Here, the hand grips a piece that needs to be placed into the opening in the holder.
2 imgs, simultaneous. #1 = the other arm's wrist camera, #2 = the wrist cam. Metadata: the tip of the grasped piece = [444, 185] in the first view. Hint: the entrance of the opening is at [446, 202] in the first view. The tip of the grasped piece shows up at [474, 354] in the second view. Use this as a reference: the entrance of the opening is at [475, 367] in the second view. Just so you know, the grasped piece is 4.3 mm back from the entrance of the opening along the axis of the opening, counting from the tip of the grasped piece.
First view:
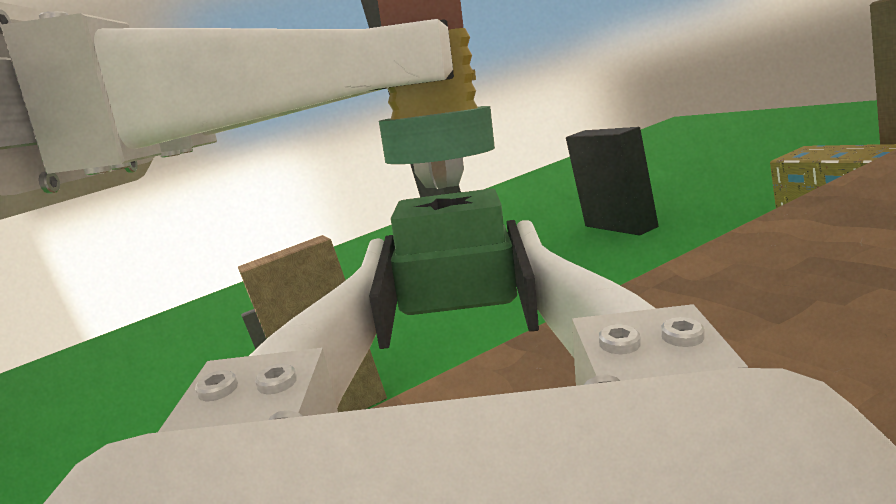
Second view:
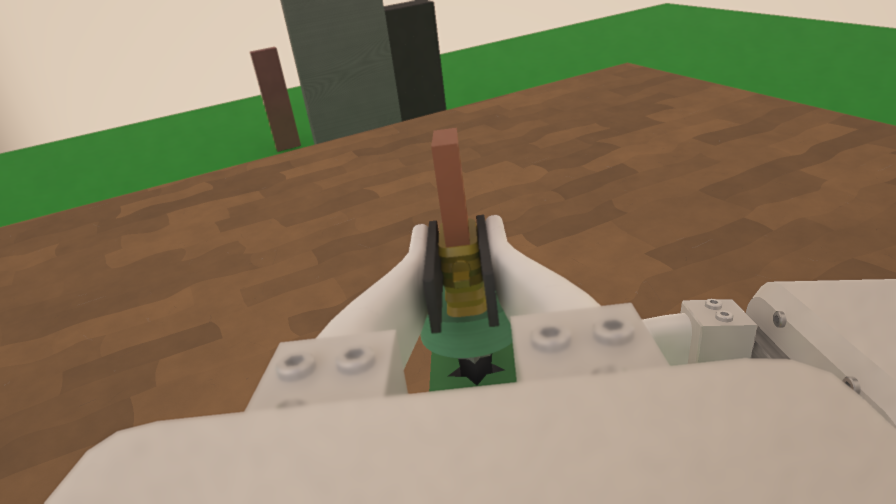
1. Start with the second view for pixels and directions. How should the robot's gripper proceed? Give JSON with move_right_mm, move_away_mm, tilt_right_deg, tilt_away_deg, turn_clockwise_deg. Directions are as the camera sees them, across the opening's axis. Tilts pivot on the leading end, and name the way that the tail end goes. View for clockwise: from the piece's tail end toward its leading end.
{"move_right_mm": 0.0, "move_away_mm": 0.0, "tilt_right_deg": 0, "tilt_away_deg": 0, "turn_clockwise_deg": 0}
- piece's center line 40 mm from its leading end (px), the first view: [421, 16]
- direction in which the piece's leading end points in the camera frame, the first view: [0.13, 0.96, 0.26]
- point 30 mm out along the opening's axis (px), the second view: [462, 269]
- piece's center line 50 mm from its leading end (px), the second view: [450, 178]
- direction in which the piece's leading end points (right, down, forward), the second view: [0.13, 0.92, 0.38]
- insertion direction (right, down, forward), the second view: [0.13, 0.92, 0.38]
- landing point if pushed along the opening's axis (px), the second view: [475, 367]
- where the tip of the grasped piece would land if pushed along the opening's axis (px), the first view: [446, 202]
